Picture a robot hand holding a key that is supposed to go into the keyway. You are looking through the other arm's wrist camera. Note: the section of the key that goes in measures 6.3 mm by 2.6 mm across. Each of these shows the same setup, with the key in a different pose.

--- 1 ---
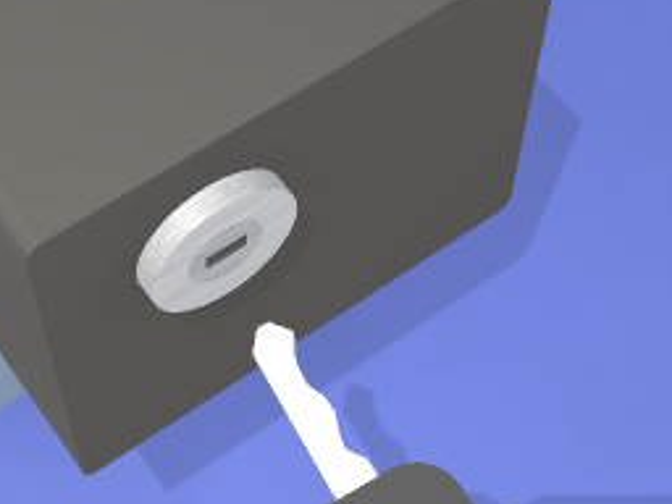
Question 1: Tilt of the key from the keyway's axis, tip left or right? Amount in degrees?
Right, 7°

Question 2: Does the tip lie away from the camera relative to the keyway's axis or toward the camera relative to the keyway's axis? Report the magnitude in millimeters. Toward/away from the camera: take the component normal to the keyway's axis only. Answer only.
Away, 9.3 mm

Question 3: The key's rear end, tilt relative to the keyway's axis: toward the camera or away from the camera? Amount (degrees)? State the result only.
Toward, 3°
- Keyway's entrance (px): (226, 251)
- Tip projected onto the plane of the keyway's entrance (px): (229, 284)
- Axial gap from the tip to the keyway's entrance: 8.6 mm

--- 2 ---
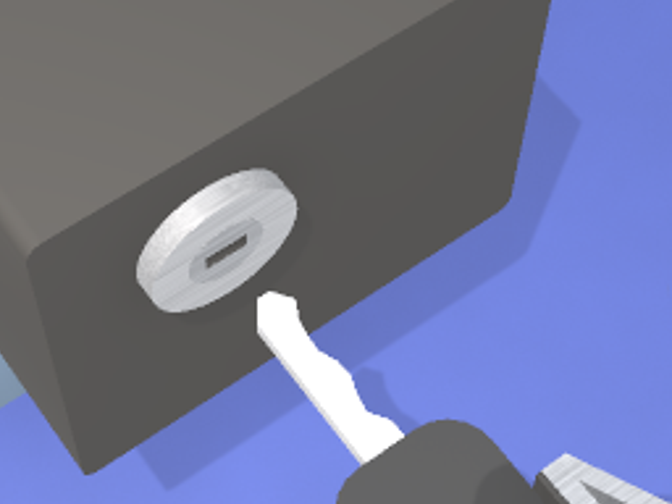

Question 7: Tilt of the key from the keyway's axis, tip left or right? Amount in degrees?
0°

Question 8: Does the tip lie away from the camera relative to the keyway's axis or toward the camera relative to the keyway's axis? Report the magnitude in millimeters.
0.0 mm

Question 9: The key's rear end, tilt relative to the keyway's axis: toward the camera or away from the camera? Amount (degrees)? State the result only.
0°
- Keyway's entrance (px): (226, 251)
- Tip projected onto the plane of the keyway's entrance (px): (226, 251)
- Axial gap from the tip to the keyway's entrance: 9.0 mm

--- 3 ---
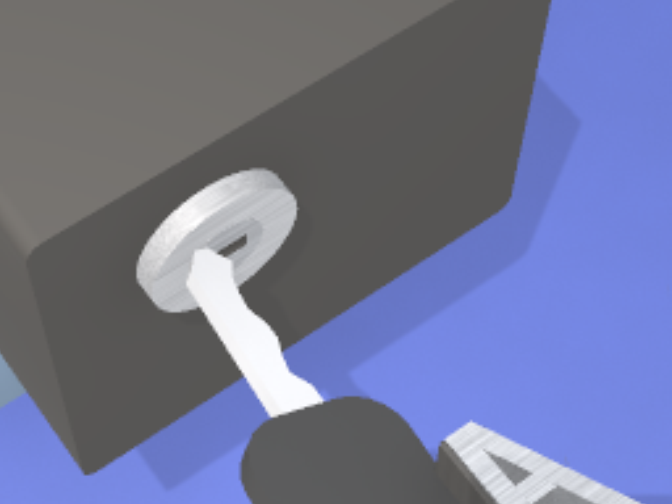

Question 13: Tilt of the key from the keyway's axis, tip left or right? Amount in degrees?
Right, 4°

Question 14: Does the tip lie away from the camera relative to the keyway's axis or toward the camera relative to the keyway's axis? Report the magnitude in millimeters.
Toward, 9.5 mm

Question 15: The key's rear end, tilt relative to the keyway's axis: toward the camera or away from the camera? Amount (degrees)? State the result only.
Toward, 6°
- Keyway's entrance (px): (226, 251)
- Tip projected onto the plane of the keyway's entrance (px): (188, 243)
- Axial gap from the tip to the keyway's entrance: 2.4 mm

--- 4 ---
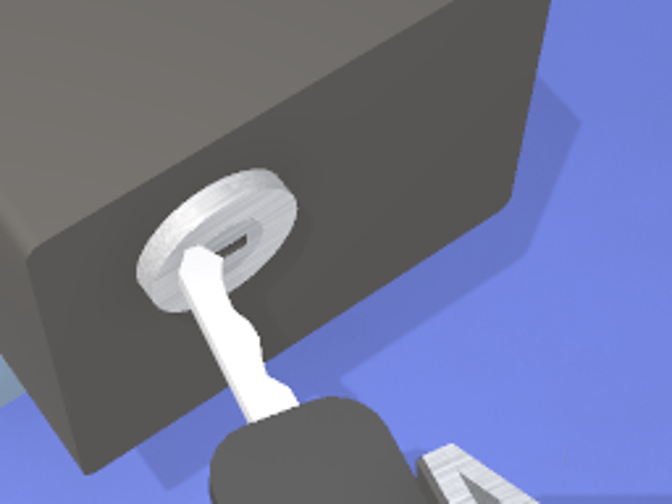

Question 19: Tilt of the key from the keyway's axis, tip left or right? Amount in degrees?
Right, 9°

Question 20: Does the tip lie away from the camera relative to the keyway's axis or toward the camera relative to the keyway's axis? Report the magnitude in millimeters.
Toward, 7.2 mm

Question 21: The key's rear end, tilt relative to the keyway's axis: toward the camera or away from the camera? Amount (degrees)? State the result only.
Toward, 7°
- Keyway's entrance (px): (226, 251)
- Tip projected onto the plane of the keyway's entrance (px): (190, 251)
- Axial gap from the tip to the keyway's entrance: 0.4 mm
